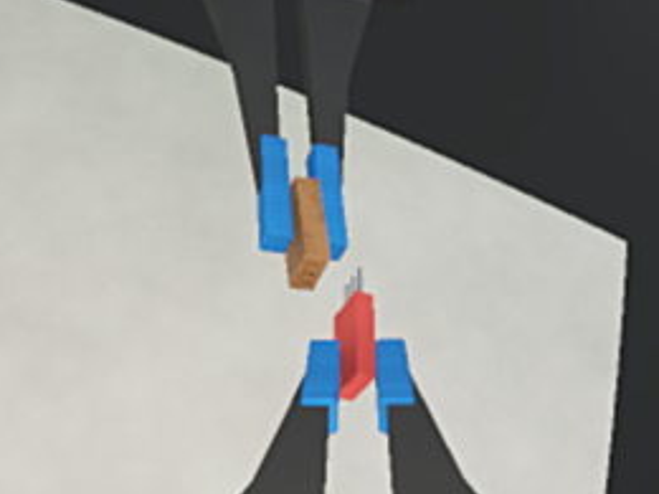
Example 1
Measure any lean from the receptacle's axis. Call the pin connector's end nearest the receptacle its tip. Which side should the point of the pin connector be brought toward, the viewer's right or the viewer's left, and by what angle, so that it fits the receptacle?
The viewer's left, 7.0°

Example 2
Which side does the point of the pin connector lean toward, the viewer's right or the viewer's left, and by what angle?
The viewer's right, 7.0°

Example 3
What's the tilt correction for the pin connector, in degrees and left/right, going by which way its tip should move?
7.0° left

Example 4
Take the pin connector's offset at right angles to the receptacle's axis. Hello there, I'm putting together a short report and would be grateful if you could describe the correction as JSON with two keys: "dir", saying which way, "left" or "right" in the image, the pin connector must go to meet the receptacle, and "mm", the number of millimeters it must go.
{"dir": "left", "mm": 9.9}

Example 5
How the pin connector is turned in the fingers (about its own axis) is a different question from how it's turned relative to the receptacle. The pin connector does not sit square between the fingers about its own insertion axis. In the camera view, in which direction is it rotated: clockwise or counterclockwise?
Clockwise

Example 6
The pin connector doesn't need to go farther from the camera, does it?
No, it doesn't.

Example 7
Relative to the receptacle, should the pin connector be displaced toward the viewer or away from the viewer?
Toward the viewer

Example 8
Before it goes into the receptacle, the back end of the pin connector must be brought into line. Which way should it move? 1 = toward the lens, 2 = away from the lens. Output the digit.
2

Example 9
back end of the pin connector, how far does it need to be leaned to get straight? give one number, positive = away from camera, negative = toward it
+3.0°

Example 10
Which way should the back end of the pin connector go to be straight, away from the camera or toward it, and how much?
Away from the camera, 3.0 degrees.
